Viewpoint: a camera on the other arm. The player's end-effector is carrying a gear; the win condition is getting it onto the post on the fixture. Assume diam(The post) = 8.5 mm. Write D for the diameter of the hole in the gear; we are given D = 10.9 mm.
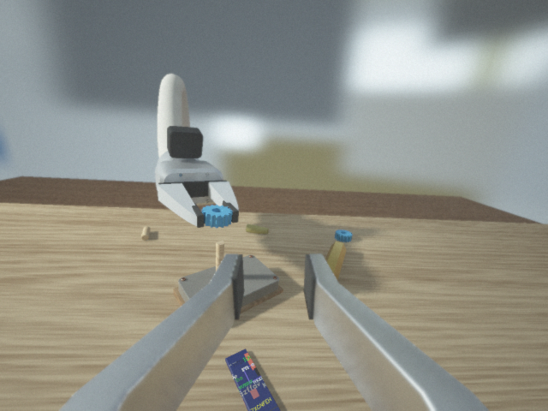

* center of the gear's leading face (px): [216, 221]
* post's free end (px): [220, 242]
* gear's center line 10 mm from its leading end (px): [217, 212]
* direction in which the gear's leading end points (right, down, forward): [-0.14, 0.93, 0.34]
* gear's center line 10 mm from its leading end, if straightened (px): [216, 212]
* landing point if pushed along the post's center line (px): [216, 241]

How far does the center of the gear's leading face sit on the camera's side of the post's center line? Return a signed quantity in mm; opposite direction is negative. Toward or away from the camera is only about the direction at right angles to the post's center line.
-2.5

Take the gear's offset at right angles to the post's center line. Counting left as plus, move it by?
-4.5 mm

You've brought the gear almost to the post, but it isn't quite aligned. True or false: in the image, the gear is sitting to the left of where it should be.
True
